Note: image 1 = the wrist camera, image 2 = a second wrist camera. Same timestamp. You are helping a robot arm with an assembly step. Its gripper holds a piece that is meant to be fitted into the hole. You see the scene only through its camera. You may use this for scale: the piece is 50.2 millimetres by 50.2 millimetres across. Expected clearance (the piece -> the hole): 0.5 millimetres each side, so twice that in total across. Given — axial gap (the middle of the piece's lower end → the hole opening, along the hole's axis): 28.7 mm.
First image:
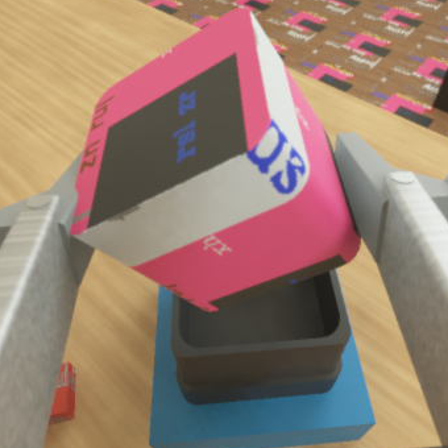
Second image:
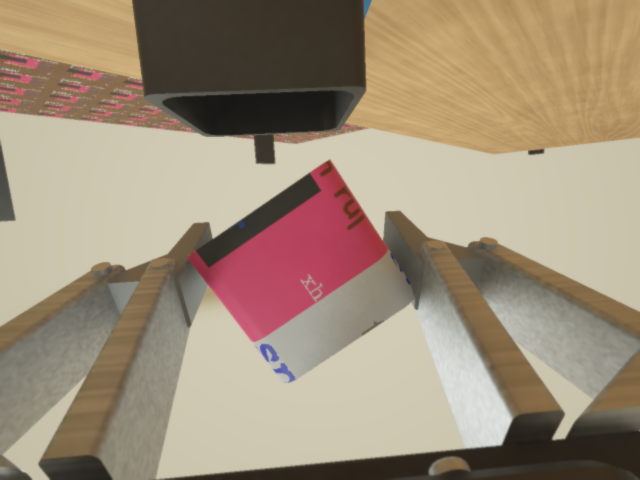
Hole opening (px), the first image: [254, 268]
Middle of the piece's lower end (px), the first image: [264, 212]
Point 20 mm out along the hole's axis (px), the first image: [254, 235]
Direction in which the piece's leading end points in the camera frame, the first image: [0.52, 0.55, 0.66]
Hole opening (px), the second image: [266, 118]
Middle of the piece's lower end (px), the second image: [265, 206]
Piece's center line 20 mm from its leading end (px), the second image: [297, 252]
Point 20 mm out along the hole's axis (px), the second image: [271, 179]
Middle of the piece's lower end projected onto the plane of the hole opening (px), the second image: [258, 120]
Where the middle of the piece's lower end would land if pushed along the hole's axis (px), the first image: [262, 261]
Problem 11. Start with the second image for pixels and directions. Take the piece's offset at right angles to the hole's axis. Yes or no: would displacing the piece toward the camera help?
Yes
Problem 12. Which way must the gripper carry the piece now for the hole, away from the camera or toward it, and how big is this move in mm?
Toward the camera, 2 mm.
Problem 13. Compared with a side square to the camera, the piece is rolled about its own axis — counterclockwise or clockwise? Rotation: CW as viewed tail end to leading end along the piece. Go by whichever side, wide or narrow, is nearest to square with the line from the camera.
Counterclockwise
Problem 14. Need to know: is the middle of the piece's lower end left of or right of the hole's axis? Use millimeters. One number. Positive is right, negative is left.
-3
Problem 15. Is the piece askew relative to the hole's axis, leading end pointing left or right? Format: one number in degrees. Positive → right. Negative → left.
-31
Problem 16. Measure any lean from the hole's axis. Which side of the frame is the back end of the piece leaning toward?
Right
